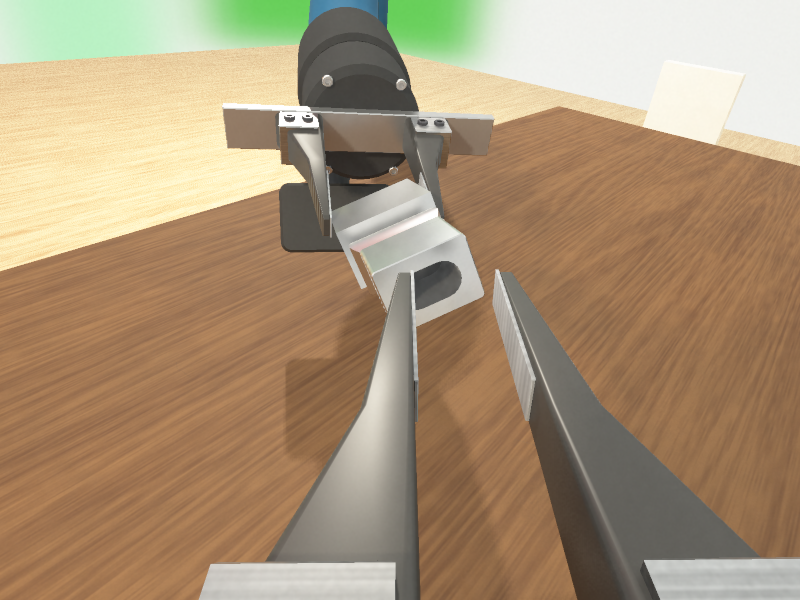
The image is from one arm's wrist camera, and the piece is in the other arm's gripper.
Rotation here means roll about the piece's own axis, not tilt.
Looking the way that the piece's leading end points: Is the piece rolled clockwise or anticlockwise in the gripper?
clockwise
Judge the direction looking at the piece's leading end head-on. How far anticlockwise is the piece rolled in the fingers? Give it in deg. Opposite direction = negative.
24
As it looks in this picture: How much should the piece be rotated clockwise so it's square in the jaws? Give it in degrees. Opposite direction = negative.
24
